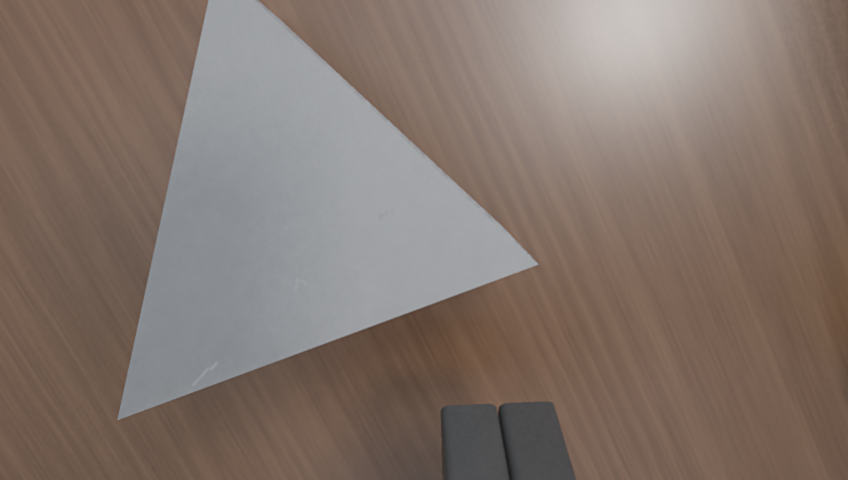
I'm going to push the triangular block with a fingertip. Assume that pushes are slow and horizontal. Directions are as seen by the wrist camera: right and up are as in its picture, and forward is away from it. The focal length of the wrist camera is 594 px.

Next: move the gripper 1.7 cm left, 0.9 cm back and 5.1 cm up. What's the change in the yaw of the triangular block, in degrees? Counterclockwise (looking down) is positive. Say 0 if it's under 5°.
59

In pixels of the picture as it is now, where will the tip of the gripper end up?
(381, 105)

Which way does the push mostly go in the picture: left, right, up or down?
up
